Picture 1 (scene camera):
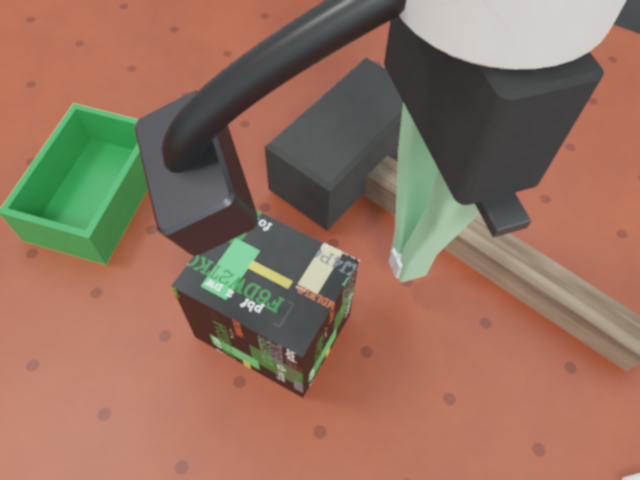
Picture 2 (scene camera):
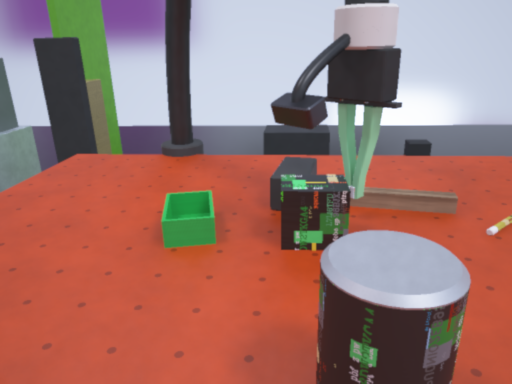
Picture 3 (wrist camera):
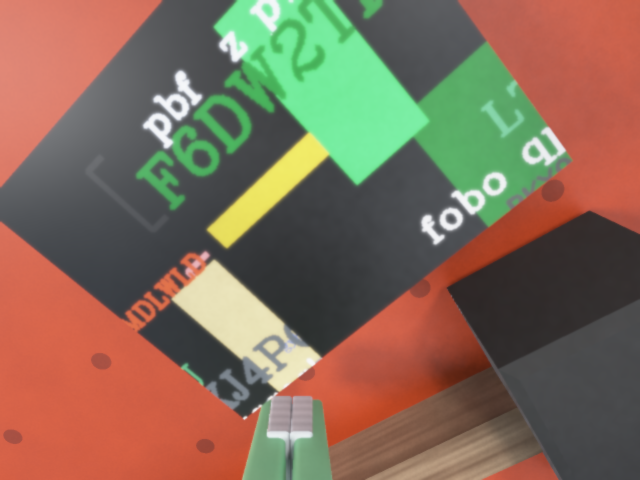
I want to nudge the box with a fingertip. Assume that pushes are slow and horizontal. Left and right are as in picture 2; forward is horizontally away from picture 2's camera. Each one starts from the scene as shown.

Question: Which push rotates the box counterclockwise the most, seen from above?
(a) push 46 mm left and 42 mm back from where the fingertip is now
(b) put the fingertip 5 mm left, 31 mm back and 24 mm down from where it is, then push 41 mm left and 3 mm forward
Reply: (b)
